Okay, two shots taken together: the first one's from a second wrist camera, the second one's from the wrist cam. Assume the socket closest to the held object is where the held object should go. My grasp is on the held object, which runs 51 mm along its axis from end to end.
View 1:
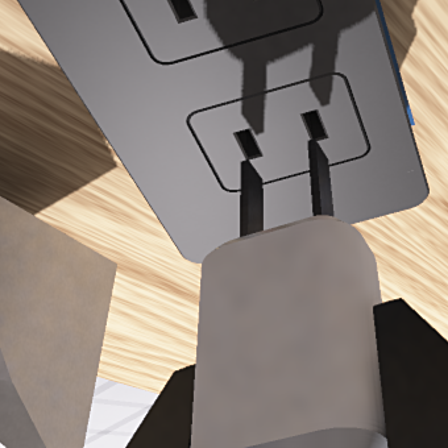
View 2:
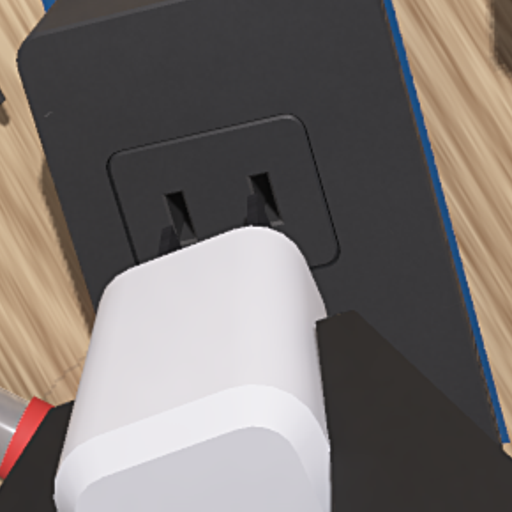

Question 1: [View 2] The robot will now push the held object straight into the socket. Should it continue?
Not yet. Tilt the held object's rear end 3 deg to the left, pivoting on its leading end. Roll it 7 deg clockwise, as seen from its rear end. Then push it straight in.
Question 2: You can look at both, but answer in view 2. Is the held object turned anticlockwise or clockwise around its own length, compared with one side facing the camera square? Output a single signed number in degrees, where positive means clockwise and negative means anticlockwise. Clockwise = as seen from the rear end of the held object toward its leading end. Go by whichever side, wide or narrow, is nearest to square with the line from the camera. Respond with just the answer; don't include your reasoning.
-26
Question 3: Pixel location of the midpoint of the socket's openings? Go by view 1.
[281, 135]
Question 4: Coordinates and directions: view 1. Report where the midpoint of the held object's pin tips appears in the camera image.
[284, 159]
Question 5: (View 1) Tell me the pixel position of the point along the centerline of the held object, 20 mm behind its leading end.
[289, 263]
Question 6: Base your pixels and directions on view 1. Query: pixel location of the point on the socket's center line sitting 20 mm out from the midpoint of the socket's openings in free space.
[292, 230]
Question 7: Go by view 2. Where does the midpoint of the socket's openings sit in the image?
[222, 209]
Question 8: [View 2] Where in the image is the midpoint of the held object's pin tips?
[218, 229]
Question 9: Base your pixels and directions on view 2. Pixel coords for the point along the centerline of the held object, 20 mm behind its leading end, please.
[212, 315]
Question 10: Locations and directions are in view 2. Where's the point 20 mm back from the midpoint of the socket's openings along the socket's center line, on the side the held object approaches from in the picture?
[207, 291]
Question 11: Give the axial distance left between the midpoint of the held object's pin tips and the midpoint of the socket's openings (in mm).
5.5
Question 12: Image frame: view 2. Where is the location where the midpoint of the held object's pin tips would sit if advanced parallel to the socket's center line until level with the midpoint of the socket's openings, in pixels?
[221, 209]
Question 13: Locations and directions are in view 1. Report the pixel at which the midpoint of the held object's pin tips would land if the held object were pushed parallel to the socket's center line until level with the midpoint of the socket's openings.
[281, 135]
